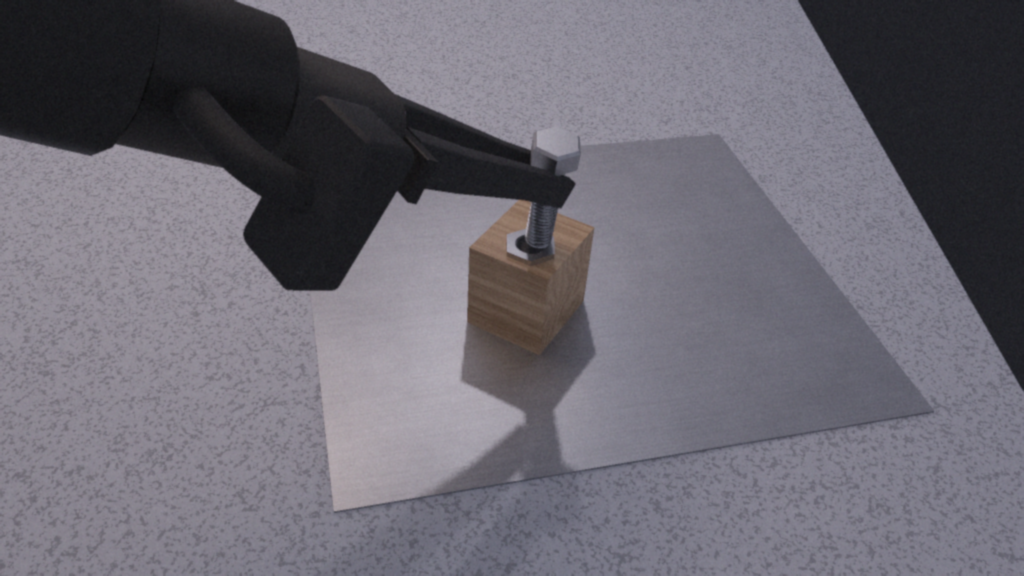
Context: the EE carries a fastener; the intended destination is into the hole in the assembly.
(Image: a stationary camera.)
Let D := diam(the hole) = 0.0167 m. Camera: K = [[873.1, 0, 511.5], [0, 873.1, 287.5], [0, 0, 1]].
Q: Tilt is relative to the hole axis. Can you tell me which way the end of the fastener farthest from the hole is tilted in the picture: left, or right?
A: Right
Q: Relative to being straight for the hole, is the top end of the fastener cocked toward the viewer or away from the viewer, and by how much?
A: Toward the viewer, 7°
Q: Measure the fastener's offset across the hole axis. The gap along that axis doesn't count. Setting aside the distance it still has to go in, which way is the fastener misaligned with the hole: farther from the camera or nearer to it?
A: Farther
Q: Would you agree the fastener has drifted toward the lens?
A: No
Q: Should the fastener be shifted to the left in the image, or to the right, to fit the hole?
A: It should be shifted to the left.
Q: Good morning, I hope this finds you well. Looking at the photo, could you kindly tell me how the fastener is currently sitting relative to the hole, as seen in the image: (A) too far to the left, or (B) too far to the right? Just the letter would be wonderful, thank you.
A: B
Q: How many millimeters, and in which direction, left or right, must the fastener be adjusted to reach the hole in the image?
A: 4 mm, left
